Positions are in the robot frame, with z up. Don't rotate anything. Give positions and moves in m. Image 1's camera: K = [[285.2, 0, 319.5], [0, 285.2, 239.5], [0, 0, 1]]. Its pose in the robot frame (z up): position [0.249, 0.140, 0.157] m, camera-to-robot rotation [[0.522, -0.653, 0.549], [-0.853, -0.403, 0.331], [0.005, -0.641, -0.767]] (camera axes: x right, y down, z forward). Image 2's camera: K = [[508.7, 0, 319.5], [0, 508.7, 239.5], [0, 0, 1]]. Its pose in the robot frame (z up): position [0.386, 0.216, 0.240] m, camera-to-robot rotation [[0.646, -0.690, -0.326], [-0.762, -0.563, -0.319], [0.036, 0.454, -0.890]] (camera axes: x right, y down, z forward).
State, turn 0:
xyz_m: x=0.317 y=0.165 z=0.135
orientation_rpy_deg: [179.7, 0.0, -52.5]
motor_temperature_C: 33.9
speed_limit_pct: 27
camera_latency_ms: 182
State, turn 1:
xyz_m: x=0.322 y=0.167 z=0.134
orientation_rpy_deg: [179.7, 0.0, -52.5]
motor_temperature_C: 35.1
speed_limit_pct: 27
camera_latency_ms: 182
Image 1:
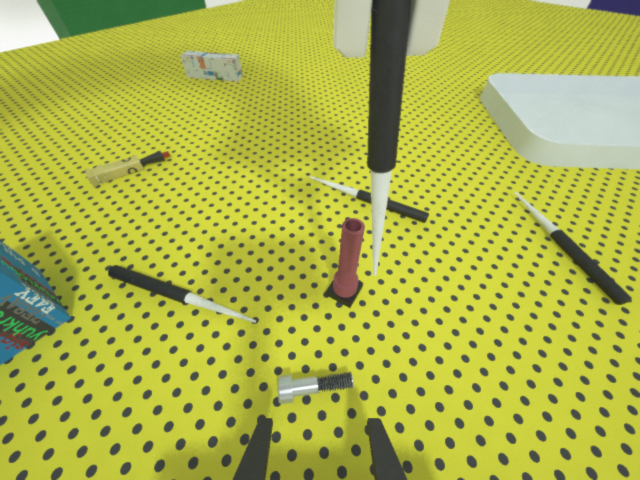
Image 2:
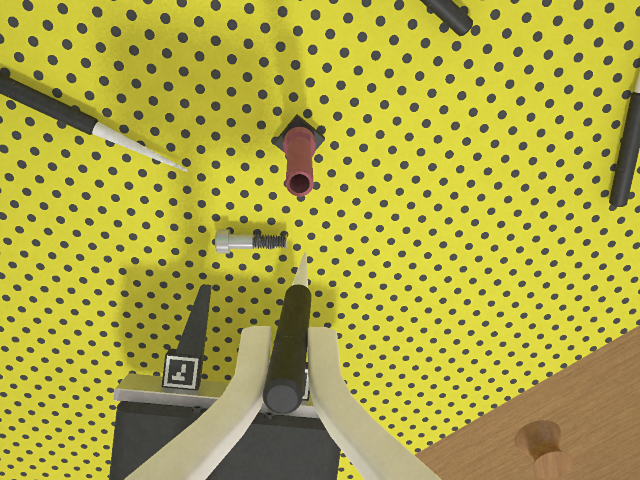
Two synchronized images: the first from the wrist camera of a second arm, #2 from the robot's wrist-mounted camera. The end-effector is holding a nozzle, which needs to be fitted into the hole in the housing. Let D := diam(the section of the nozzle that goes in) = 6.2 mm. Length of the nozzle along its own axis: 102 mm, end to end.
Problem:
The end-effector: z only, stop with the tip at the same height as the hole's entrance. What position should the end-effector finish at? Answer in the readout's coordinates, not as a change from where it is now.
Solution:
x=0.322 y=0.167 z=0.132

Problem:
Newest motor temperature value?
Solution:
35.1 C

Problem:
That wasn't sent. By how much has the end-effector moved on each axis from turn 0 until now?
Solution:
x=0.005 y=0.002 z=-0.001
